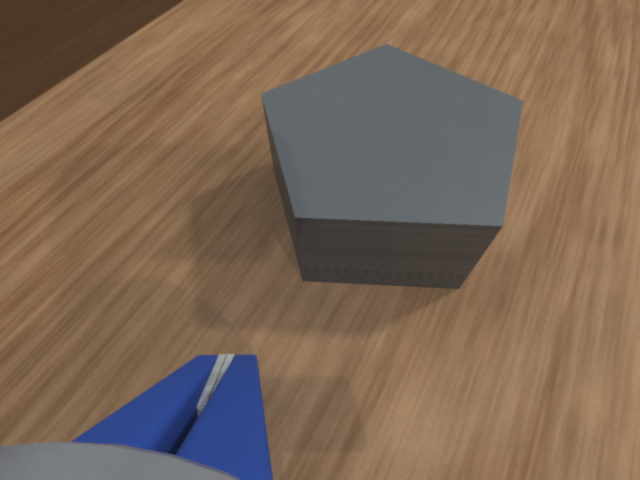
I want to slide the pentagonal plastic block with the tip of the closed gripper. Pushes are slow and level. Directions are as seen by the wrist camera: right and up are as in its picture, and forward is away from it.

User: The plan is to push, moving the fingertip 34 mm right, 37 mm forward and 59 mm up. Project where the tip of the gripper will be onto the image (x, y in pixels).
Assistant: (341, 172)

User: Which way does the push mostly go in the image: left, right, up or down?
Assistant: up

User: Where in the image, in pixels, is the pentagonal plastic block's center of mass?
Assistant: (384, 167)

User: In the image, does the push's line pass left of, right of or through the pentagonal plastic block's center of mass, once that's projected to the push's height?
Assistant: Left of it

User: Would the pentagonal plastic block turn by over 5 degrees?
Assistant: Yes

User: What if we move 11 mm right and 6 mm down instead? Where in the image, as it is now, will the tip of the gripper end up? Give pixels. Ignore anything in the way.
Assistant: (266, 383)
